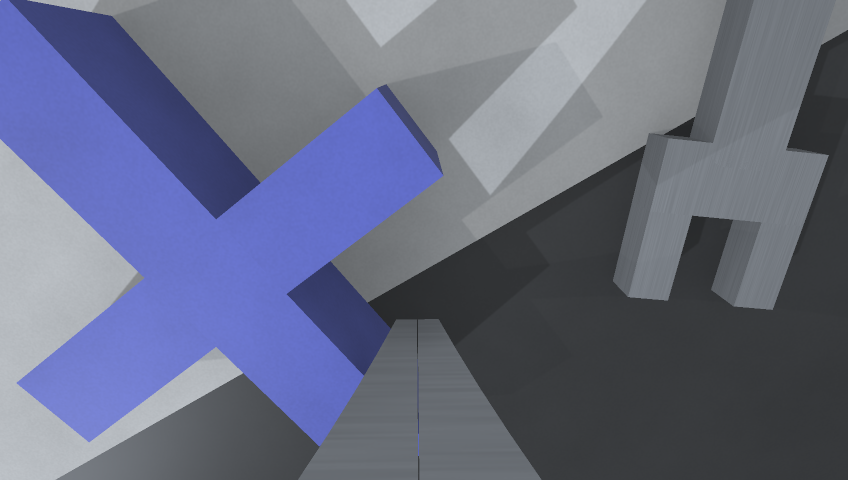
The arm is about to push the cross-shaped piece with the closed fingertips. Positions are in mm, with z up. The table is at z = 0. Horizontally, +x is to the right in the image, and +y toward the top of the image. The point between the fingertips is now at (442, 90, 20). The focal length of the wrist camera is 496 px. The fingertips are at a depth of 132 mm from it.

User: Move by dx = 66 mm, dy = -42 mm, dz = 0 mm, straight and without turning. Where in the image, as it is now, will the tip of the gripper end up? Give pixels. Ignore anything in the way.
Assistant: (641, 456)

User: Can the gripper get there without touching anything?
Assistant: Yes.
